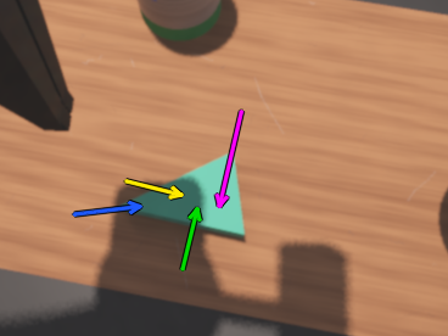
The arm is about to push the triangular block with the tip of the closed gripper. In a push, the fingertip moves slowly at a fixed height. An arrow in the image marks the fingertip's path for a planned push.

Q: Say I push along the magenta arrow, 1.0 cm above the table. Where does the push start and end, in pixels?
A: From (241, 111) to (219, 205)

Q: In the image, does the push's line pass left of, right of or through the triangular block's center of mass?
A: Right of it

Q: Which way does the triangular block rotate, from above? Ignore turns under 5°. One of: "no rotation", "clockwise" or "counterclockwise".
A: clockwise
